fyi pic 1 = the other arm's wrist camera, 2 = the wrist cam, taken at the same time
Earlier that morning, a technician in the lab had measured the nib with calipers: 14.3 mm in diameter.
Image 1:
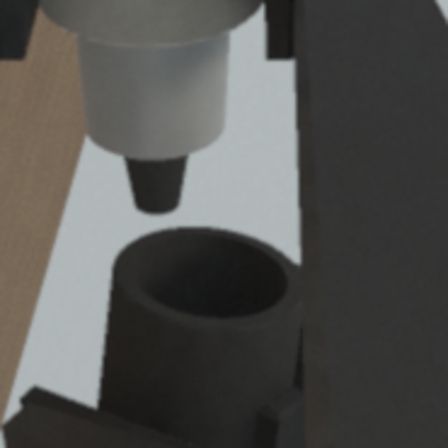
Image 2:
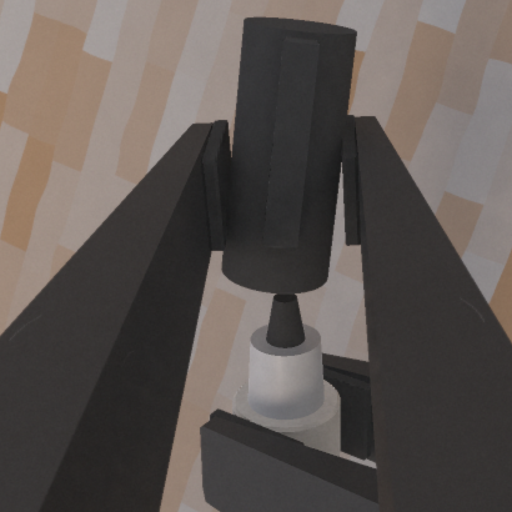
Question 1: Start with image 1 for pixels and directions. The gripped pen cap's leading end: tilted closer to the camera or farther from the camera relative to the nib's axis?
Farther
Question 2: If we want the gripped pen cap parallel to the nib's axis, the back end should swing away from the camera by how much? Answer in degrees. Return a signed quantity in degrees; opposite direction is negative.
+2.4
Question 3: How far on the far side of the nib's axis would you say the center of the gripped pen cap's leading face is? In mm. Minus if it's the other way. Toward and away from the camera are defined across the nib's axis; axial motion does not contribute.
-1.6
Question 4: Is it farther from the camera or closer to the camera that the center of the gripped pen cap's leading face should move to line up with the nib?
Farther
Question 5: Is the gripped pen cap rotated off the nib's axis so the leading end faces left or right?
Right
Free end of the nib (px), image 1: x=157, y=203
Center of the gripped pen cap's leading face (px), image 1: x=209, y=274
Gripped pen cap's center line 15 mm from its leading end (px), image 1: x=192, y=411
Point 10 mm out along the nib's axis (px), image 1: x=159, y=294
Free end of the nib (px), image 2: x=285, y=297
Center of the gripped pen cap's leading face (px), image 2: x=274, y=273
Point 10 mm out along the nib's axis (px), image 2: x=284, y=245
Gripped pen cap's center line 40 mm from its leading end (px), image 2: x=298, y=43
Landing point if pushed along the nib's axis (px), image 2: x=275, y=309
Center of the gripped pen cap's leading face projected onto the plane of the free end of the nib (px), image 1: x=209, y=211
